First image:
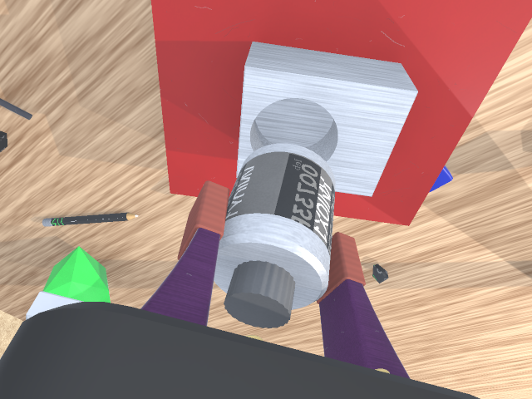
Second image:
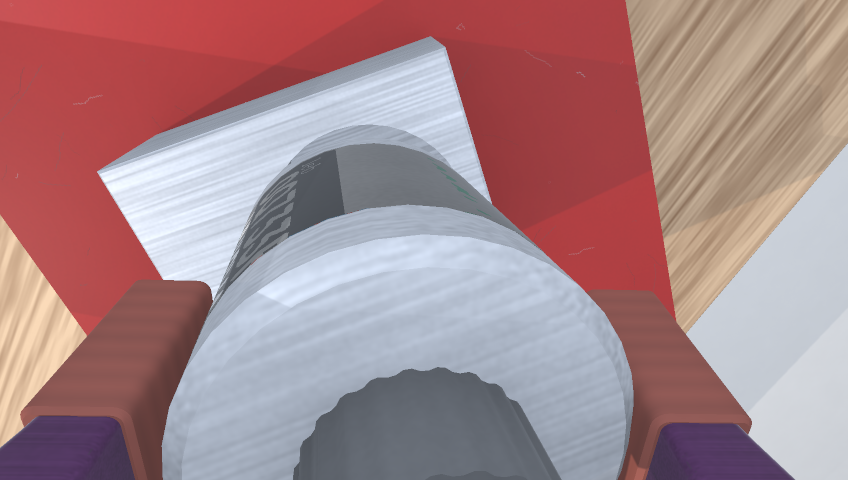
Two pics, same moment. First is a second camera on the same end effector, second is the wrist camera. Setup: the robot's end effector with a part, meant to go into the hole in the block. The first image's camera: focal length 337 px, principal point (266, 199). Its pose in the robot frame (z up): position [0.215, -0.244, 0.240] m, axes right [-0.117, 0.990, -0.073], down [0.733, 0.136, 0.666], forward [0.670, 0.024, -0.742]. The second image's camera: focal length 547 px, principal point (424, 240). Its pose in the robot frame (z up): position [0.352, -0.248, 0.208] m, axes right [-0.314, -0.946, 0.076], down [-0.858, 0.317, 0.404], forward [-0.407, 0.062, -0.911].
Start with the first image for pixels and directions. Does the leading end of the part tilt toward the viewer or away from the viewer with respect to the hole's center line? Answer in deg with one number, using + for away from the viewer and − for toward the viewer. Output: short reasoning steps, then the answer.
Leading end at (287, 181)
50 mm back along its center line: (266, 270)
If it were straight, that would be at (283, 270)
The difference has a component of 2.0 px away from the viewer
At about 1.71 px/mm, that's 2.0 / 1.71 = 1.2 mm
Its tail end leans asin(1.2 / 50) = 1° that way, so its leading end points toward the viewer
Answer: -1
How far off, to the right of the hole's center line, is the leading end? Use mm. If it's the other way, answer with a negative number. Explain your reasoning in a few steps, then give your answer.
Leading end at (287, 181), hole at (293, 139)
Gap along the axis ≈ 29.3 mm
Pushed straight in, it lands at (288, 146)
Its miss has a component of 4.4 px to the left
Scale that way ≈ 1.92 px/mm
Offset = 4.4 / 1.92 = 2.3 mm
Answer: -2.3
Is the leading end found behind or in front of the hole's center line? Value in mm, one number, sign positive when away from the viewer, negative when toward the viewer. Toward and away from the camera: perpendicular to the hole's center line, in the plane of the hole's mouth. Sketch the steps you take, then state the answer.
The first image: leading end at (287, 181), hole at (293, 139)
The second image: leading end at (369, 257), hole at (370, 221)
Let g be the gap along the axis, d the offset away from the first image's camera, and s the offset to the right in the first image
s ≈ -2.3 mm
In the first image it looks 19.0 mm out along the axis: 0.53 g + 0.85 d + 0.01 s = 19.0
In the second image it looks 6.5 mm out along the axis: 0.37 g - 0.8 d + 0.47 s = 6.5
Solving: g = 29.3 mm, d = 4.1 mm
Answer: 4.1
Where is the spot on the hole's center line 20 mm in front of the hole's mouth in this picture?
(293, 162)
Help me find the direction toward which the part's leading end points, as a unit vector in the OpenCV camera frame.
[0.20, -0.67, 0.71]
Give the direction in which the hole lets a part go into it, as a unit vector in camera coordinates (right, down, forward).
[0.07, -0.67, 0.74]
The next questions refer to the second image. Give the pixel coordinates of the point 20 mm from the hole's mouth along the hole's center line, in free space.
(369, 258)
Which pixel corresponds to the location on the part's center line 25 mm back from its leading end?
(383, 321)
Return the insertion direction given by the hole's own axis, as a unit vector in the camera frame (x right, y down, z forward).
[-0.08, -0.40, 0.91]
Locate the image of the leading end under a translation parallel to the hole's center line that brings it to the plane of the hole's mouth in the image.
(371, 202)
